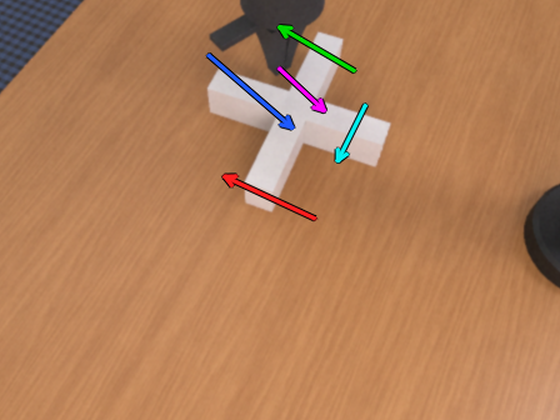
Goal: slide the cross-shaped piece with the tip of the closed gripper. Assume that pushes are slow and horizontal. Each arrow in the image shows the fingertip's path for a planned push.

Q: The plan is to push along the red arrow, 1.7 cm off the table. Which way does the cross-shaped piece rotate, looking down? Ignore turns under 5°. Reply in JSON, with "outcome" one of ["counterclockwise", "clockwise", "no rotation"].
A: {"outcome": "clockwise"}
